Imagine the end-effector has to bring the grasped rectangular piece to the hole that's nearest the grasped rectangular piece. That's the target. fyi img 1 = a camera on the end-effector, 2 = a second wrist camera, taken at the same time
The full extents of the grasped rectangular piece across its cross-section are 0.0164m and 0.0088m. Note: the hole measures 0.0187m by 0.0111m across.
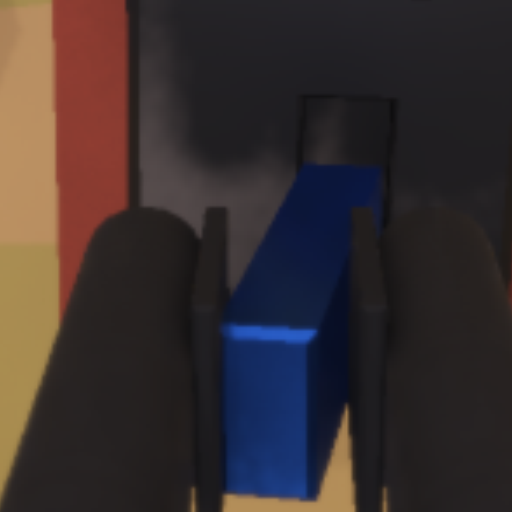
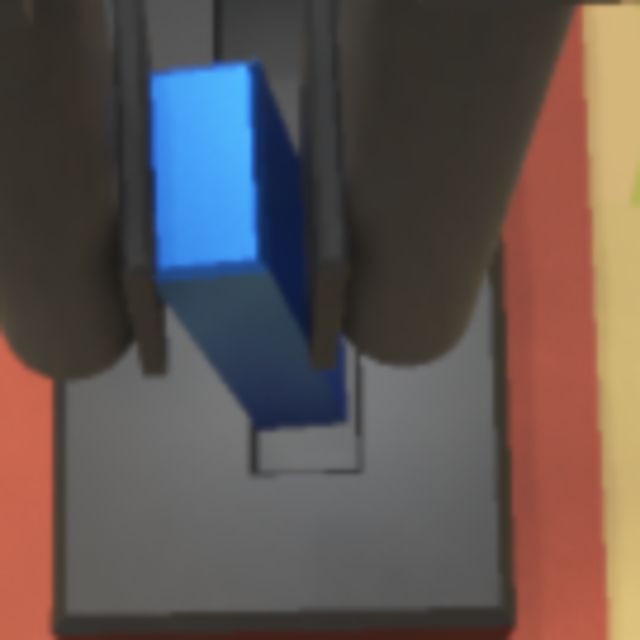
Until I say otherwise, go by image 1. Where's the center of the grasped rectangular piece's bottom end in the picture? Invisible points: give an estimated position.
[342, 232]
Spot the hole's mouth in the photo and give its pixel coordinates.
[345, 174]
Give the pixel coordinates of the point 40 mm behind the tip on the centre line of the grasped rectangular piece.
[282, 377]
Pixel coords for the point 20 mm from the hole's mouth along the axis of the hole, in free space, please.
[343, 227]
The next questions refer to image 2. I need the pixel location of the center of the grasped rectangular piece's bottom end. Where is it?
[300, 348]
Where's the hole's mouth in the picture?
[304, 384]
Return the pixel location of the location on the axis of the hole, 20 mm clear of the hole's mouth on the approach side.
[300, 327]
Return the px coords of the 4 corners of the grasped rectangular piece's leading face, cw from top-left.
[261, 278], [333, 272], [341, 418], [267, 424]
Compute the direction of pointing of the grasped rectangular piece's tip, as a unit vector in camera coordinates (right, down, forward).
[0.17, 0.16, 0.97]
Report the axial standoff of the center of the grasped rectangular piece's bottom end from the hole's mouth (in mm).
17.8 mm
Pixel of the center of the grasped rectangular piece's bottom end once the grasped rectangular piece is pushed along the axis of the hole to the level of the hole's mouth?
[304, 396]
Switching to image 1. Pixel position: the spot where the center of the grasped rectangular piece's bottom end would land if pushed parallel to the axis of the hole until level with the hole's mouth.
[344, 185]
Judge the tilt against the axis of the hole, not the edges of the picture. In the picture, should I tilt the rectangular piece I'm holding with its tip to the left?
Yes
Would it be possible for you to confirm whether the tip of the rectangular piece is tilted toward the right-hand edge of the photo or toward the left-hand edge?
It is tilted toward the right-hand edge.
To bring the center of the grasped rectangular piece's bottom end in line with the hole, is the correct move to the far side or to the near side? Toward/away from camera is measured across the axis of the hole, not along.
near side
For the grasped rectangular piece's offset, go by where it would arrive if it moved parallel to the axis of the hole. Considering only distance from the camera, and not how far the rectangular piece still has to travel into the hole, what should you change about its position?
Move it closer to the camera
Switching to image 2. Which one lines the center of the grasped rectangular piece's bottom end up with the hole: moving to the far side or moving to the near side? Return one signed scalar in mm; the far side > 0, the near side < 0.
1.4
